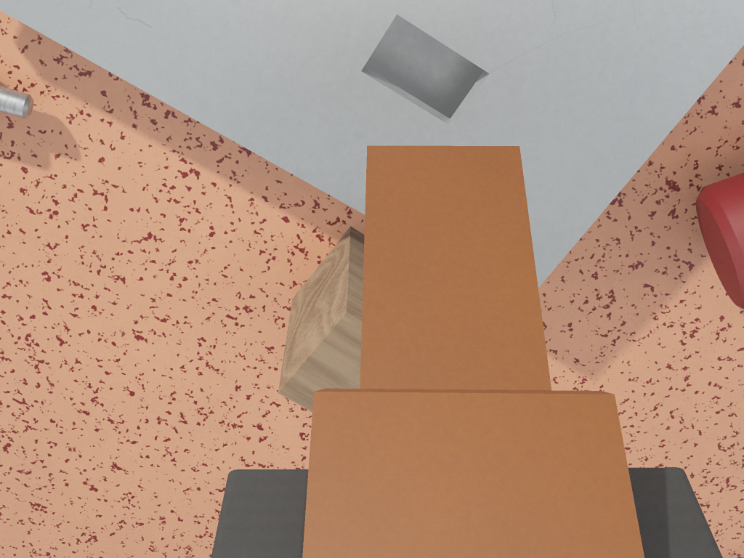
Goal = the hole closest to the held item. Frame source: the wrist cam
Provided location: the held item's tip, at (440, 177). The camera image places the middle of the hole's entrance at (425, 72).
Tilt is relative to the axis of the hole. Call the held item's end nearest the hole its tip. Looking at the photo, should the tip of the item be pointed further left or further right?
It should be pointed further left.
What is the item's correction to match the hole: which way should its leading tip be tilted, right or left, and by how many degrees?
Left, 5 degrees
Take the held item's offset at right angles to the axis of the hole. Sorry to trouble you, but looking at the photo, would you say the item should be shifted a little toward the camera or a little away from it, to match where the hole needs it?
away
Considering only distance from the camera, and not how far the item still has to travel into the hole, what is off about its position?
It is too close to the camera
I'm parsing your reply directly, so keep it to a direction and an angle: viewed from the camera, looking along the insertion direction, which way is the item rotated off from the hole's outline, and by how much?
counterclockwise 32°
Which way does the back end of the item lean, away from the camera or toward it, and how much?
Away from the camera, 20 degrees.
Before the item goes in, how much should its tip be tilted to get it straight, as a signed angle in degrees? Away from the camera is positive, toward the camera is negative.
+20°
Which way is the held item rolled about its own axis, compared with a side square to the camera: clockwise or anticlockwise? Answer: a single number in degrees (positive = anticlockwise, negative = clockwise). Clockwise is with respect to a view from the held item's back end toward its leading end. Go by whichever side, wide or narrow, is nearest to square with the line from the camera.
-5
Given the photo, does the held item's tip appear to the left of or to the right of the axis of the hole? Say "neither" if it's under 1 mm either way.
neither
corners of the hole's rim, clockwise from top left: (396, 14), (489, 73), (451, 126), (361, 71)
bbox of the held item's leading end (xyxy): [367, 145, 519, 207]
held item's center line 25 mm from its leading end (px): (447, 315)
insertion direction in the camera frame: [0.00, -0.51, 0.86]
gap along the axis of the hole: 56 mm
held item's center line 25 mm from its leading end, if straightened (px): (454, 261)
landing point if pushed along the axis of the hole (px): (422, 65)
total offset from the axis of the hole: 2 mm
